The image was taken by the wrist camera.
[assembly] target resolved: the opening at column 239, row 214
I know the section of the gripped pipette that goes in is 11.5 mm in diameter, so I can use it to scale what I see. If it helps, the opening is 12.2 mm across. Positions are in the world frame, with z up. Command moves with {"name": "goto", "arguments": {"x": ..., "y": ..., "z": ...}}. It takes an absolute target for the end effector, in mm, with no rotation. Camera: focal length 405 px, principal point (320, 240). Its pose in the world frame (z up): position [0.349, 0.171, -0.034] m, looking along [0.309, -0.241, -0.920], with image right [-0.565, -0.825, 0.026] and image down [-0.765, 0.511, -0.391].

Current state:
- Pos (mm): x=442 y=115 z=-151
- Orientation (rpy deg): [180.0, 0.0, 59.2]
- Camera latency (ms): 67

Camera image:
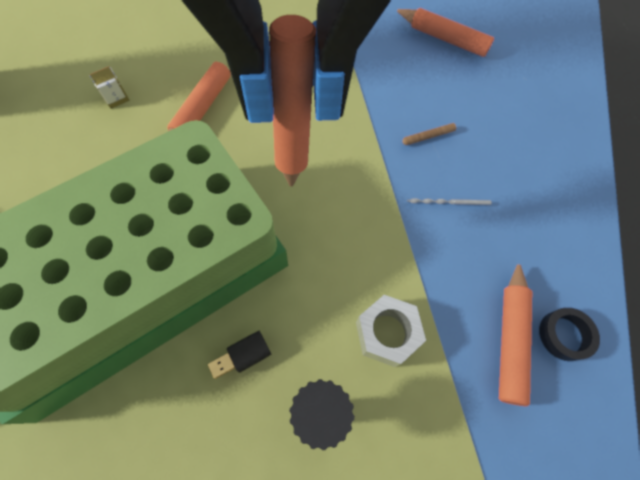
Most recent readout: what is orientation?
[180.0, 0.0, 59.2]

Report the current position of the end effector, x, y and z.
x=442 y=115 z=-151
